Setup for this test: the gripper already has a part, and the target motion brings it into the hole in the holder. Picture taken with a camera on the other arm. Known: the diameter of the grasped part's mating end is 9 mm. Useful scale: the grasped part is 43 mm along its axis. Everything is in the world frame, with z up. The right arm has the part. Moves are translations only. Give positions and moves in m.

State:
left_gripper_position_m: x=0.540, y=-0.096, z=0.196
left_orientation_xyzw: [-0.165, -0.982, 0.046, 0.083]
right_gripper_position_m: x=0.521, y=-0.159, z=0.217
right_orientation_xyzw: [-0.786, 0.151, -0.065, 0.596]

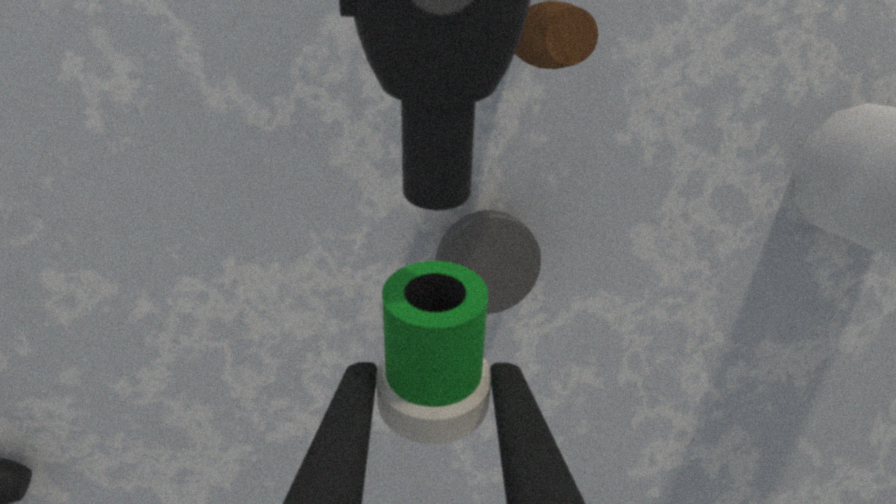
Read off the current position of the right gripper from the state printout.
x=0.521, y=-0.159, z=0.217

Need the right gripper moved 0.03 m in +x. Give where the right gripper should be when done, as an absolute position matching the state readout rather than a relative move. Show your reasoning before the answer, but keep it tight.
Now at x=0.521, y=-0.159, z=0.217
Move by x=0.030, y=0.000, z=0.000
x: 0.521 + 0.030 = 0.551
y: -0.159 + 0.000 = -0.159
z: 0.217 + 0.000 = 0.217
=> x=0.551, y=-0.159, z=0.217
